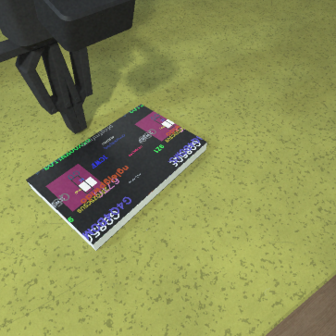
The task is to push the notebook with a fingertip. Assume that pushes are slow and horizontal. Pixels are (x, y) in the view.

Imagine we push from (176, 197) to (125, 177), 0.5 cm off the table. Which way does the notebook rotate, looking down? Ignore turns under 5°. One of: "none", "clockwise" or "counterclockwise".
clockwise
